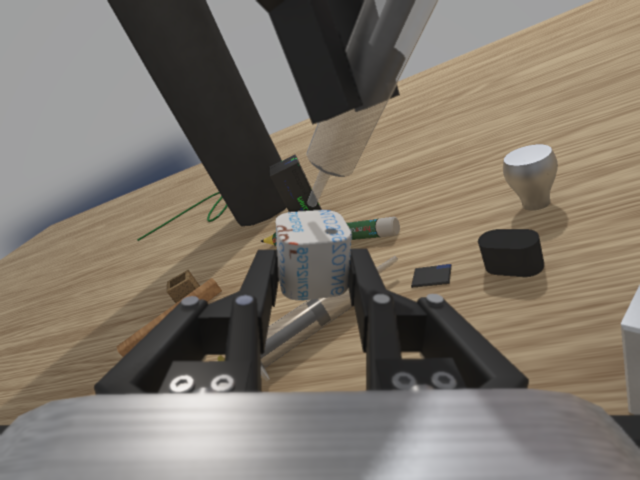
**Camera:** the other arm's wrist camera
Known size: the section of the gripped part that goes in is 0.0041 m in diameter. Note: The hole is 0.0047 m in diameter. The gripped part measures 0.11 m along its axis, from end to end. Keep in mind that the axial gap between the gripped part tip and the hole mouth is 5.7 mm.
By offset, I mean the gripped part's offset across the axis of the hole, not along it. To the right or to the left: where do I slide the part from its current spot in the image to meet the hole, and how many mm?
To the right, 7 mm
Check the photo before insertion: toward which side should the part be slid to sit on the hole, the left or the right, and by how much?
The right, 7 mm
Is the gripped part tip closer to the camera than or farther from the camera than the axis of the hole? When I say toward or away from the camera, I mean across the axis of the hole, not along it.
Farther
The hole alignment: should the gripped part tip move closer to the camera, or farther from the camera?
Closer
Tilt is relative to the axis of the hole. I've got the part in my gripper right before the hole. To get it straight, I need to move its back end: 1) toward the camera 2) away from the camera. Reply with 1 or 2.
2
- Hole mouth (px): (331, 231)
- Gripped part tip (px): (311, 203)
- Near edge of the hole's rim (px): (331, 234)
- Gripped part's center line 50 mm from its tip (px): (369, 72)
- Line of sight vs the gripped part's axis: 54°
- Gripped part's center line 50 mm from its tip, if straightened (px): (312, 51)
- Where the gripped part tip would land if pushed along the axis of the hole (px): (311, 217)
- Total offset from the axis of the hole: 13 mm
